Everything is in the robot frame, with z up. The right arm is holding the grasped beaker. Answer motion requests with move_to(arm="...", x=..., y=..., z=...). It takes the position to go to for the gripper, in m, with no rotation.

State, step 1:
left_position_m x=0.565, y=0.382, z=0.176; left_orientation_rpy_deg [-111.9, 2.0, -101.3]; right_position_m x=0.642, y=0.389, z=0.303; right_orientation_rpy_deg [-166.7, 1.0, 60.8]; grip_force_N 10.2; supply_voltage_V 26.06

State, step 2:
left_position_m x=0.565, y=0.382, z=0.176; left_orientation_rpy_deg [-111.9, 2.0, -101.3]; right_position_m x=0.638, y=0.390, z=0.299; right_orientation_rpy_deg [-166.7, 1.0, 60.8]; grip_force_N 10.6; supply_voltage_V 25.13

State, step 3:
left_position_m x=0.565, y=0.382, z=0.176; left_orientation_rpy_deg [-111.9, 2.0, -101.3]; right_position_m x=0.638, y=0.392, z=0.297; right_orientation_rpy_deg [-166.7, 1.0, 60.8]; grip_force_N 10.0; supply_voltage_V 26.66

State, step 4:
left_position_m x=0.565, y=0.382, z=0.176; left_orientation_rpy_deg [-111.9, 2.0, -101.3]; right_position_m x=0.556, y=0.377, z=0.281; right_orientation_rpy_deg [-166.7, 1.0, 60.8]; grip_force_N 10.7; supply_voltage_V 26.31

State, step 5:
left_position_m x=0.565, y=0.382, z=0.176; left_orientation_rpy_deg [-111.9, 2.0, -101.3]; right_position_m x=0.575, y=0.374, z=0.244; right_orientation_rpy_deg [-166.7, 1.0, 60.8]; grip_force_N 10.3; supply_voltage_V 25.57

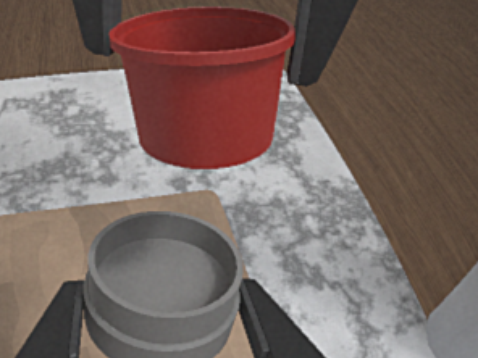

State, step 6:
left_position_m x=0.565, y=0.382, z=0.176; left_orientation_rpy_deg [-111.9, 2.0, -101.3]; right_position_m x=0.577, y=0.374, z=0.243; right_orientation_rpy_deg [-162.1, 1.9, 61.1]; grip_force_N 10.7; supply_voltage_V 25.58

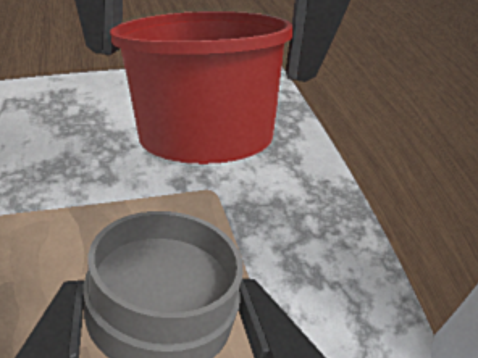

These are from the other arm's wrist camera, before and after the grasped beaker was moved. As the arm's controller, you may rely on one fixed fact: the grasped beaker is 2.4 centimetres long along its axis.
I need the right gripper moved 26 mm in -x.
move_to(arm="right", x=0.551, y=0.374, z=0.243)
